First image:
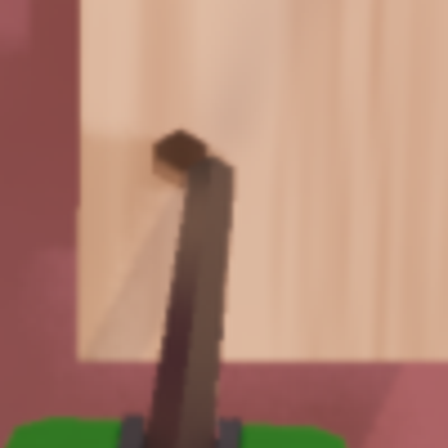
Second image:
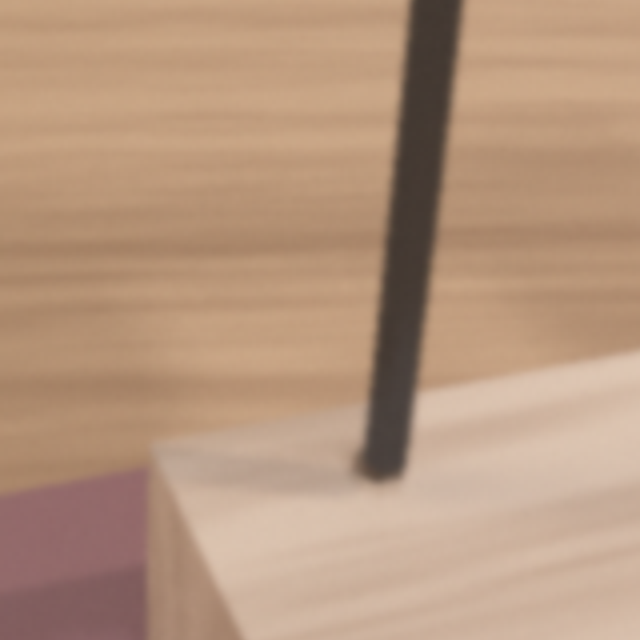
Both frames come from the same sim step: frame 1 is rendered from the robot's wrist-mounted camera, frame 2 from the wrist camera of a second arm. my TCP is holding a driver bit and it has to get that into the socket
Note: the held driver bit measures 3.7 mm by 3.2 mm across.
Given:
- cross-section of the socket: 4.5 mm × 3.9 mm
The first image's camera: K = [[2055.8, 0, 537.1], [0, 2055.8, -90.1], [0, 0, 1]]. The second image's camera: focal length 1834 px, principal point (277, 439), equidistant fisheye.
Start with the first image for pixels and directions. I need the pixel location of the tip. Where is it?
(212, 178)

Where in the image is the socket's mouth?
(180, 158)

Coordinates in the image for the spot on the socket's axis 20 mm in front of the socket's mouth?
(164, 248)

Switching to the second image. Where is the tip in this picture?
(385, 460)

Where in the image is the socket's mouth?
(378, 464)

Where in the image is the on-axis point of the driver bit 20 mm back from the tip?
(413, 220)

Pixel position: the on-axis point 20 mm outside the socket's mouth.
(405, 232)

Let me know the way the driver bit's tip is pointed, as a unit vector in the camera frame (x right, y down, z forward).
[-0.05, 0.77, 0.63]

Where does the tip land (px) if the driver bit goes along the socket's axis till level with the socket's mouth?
(382, 487)

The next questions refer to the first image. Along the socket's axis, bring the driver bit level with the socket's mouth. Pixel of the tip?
(213, 168)

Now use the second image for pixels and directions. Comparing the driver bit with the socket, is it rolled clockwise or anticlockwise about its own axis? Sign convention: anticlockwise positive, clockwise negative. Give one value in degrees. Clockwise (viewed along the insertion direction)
-1

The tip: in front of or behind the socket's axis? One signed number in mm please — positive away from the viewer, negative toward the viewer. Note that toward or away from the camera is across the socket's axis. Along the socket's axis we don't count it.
-2.4

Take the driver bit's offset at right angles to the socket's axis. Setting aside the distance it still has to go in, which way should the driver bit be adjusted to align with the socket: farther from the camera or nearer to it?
Farther

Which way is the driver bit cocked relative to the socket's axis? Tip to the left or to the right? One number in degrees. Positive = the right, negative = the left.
0

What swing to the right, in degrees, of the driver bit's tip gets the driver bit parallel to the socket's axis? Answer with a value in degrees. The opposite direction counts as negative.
0
